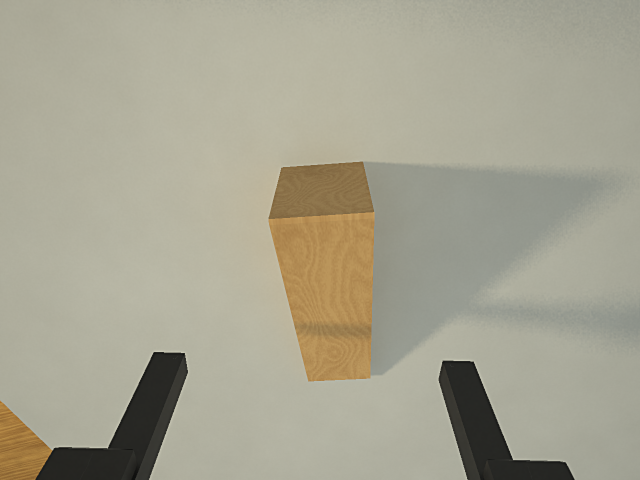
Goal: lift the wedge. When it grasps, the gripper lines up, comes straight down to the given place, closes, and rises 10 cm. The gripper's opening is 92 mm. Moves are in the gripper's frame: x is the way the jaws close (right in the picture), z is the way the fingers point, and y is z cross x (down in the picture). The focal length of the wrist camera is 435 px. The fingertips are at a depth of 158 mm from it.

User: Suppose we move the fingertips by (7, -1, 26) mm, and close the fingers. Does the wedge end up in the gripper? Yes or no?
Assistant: Yes

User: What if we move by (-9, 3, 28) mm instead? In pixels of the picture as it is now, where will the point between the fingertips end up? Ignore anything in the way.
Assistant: (293, 321)

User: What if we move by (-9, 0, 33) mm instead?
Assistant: (293, 307)

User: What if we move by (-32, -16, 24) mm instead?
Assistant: (233, 288)

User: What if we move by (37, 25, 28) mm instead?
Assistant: (396, 361)

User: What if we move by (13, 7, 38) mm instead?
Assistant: (344, 314)

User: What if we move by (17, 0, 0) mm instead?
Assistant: (359, 367)

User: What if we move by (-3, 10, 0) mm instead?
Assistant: (305, 384)

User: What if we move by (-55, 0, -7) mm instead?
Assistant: (154, 375)
